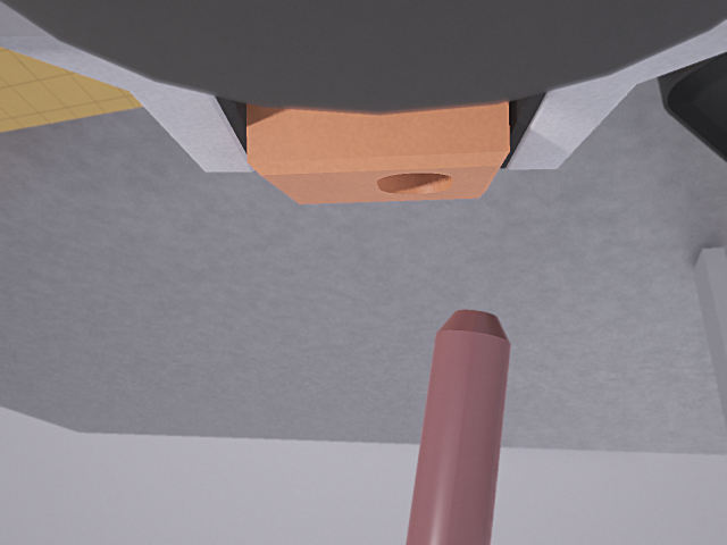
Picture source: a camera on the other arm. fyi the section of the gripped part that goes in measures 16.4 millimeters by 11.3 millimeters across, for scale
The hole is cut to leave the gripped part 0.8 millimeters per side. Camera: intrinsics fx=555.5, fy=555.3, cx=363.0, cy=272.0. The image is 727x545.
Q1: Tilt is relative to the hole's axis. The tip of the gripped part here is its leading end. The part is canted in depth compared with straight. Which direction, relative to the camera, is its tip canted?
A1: Away from the camera
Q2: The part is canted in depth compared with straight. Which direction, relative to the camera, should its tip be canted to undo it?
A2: Toward the camera
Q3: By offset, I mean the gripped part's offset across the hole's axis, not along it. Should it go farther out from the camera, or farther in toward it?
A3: Farther out from the camera, 6.5 mm.
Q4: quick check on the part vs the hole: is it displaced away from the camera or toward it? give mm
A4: toward the camera, 6.5 mm
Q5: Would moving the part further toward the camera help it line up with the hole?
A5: No
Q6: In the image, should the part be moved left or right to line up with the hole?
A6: Left
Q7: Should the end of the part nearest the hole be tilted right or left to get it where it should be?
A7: left
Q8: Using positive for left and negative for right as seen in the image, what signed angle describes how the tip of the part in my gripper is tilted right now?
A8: -9°
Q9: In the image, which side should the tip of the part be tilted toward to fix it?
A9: Left
